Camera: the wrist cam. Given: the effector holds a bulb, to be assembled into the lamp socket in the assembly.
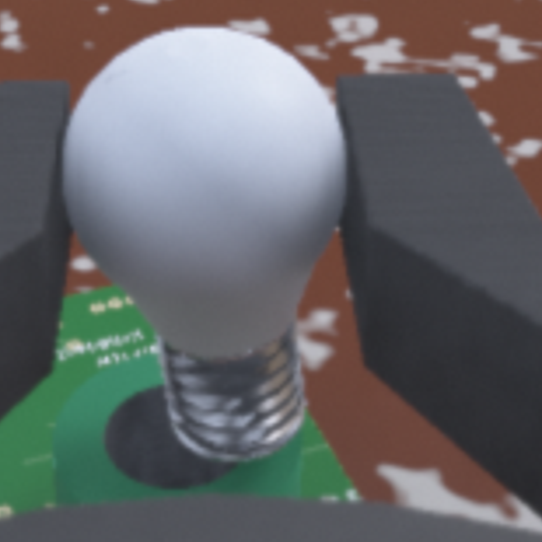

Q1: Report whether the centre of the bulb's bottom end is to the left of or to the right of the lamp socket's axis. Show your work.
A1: Leading end at (238, 413), lamp socket at (177, 433)
Gap along the axis ≈ 2.1 mm
Pushed straight in, it lands at (238, 432)
Its miss has a component of 61.6 px to the right
Scale that way ≈ 11.43 px/mm
Offset = 61.6 / 11.43 = 5.4 mm
Answer: right
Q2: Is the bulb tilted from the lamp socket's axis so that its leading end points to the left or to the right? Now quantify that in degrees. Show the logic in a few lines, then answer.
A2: Leading end at (238, 413)
30 mm back along its center line: (197, 123)
If it were straight, that would be at (236, 112)
The difference has a component of 38.8 px to the left
At about 13.03 px/mm, that's 38.8 / 13.03 = 3.0 mm
Its tail end leans asin(3.0 / 30) = 6° that way, so its leading end points to the right
Answer: 6° right
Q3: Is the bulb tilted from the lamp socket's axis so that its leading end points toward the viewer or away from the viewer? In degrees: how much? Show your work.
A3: Leading end at (238, 413)
30 mm back along its center line: (197, 123)
If it were straight, that would be at (236, 112)
The difference has a component of 7.8 px toward the viewer
At about 6.57 px/mm, that's 7.8 / 6.57 = 1.2 mm
Its tail end leans asin(1.2 / 30) = 2° that way, so its leading end points away from the viewer
Answer: 2° away
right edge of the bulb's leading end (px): (304, 407)
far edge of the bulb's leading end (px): (236, 366)
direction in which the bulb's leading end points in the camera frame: [0.12, 0.88, 0.45]
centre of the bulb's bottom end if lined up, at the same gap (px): (176, 414)
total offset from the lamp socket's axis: 5.4 mm
